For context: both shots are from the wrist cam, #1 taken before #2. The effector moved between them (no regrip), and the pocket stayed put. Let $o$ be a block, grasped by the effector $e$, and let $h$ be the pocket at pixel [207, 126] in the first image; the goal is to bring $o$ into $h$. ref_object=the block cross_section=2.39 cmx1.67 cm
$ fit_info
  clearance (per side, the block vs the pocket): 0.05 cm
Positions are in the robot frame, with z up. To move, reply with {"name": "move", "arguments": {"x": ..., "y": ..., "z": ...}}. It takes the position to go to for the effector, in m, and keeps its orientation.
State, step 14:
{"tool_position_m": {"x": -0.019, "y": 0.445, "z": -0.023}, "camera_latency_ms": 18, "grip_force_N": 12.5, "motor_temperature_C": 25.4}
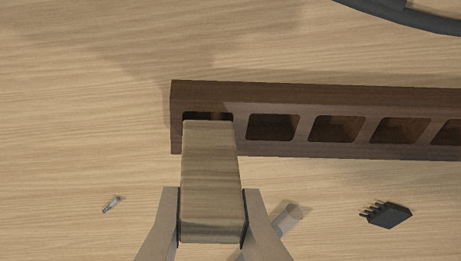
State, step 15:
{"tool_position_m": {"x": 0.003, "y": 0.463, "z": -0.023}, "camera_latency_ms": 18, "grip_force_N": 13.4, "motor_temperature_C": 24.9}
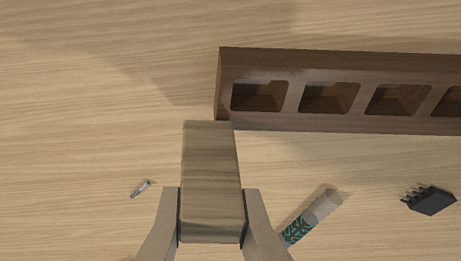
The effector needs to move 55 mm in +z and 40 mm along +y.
{"name": "move", "arguments": {"x": 0.003, "y": 0.503, "z": 0.032}}
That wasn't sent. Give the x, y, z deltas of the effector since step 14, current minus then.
{"x": 0.022, "y": 0.018, "z": 0.000}
